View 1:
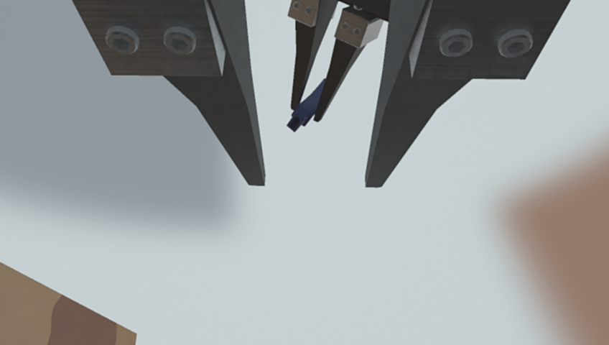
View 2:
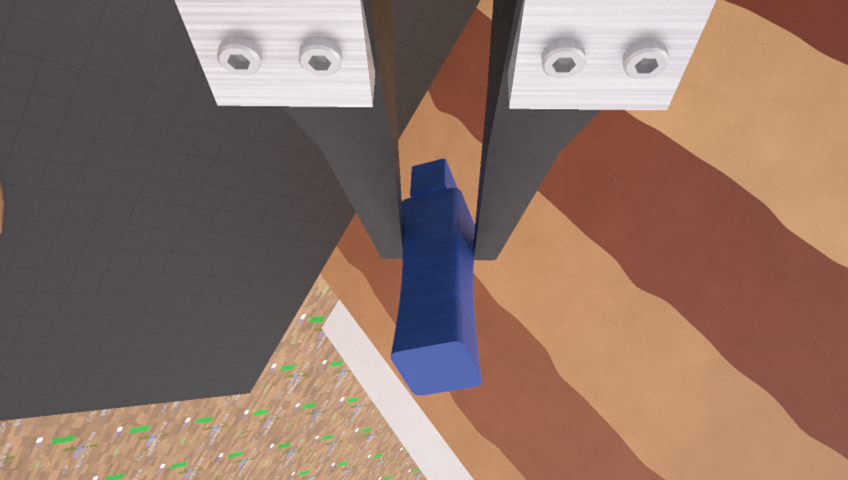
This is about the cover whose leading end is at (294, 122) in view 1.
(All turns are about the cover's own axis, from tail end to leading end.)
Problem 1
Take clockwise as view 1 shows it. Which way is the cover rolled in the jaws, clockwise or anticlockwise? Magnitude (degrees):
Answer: Clockwise, 19°

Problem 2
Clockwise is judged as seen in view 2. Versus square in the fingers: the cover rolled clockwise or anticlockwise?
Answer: Anticlockwise

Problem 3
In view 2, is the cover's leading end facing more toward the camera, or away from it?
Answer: Away

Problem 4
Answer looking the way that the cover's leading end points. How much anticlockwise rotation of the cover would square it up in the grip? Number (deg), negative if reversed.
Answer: -19

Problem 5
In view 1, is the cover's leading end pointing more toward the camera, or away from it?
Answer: Toward

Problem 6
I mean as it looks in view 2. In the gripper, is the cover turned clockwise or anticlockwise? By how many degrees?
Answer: Anticlockwise, 19°
